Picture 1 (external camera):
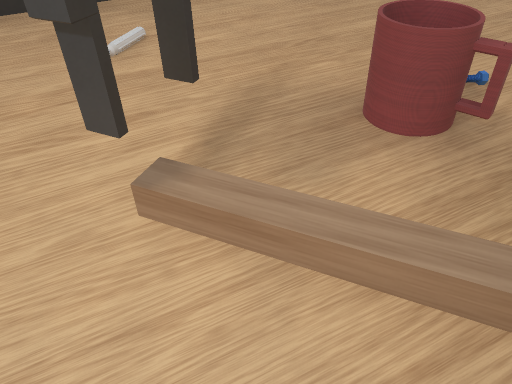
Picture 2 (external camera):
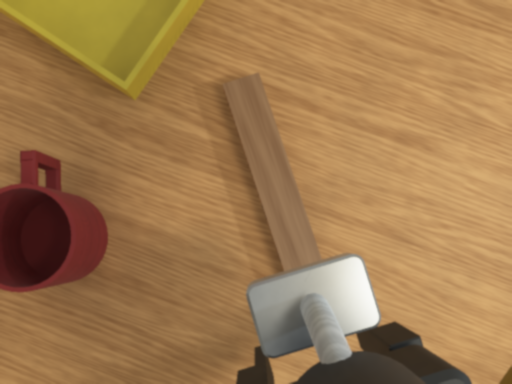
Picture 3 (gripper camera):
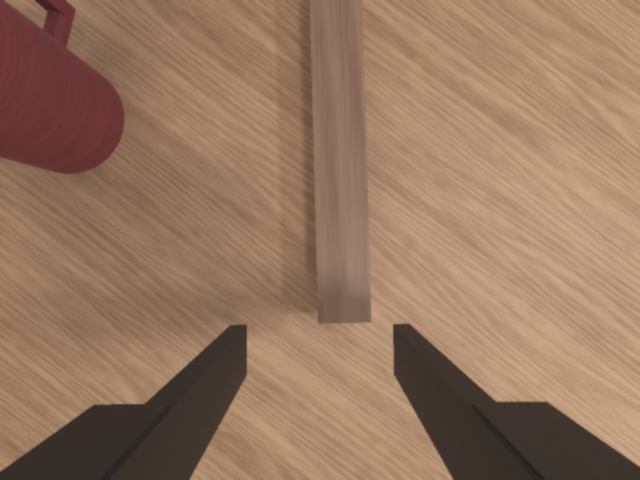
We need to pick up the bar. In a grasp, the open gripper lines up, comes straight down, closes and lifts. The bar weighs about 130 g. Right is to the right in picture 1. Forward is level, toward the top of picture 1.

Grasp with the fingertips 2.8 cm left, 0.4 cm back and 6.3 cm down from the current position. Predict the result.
It's held firmly, and lifts cleanly.
